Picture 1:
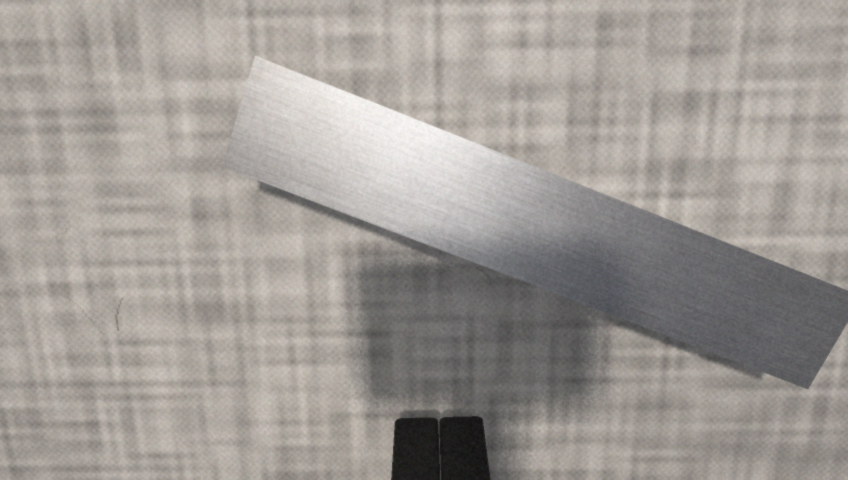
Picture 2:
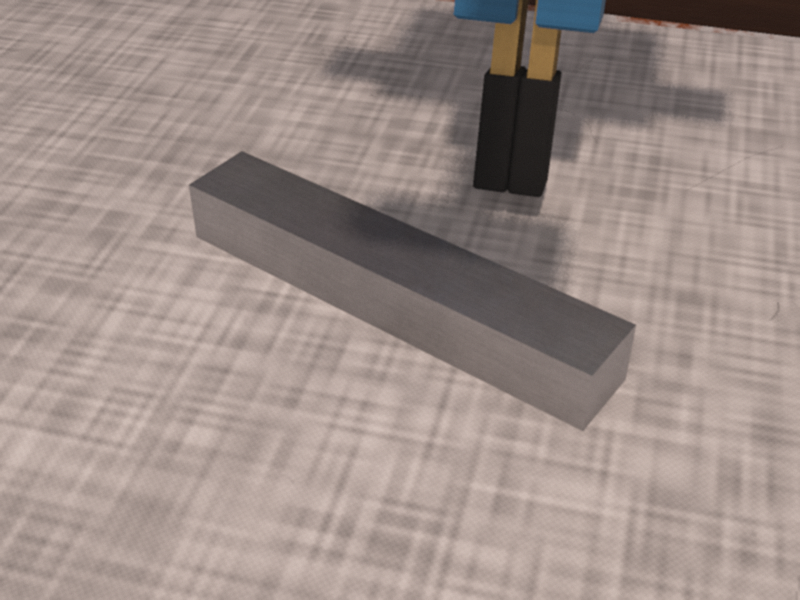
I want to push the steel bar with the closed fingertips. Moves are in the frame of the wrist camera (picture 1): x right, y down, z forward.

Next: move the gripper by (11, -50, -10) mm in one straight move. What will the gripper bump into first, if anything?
The steel bar

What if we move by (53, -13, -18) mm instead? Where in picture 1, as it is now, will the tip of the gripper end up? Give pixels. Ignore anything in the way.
(701, 416)
